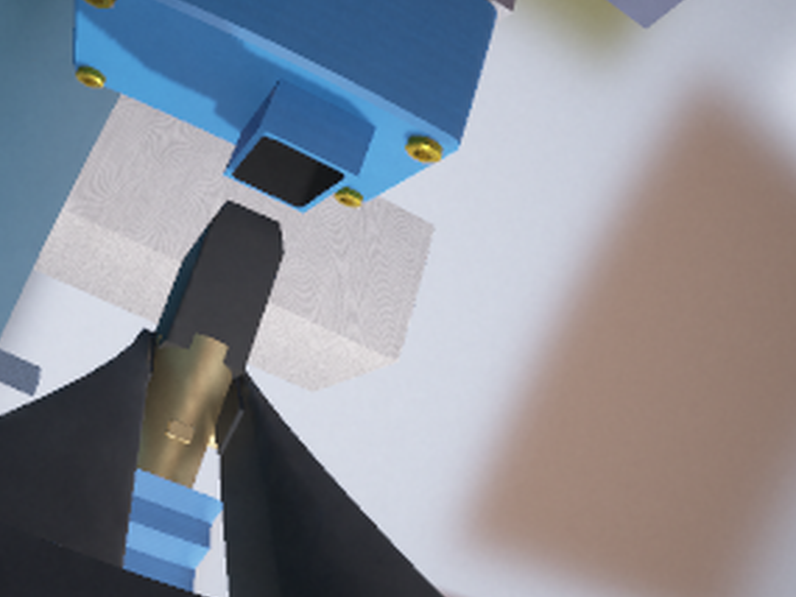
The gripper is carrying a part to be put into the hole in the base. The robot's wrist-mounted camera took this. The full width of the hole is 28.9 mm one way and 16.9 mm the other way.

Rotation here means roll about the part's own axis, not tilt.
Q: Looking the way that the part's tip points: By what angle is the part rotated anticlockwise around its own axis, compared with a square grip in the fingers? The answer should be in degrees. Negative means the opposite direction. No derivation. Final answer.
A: 0
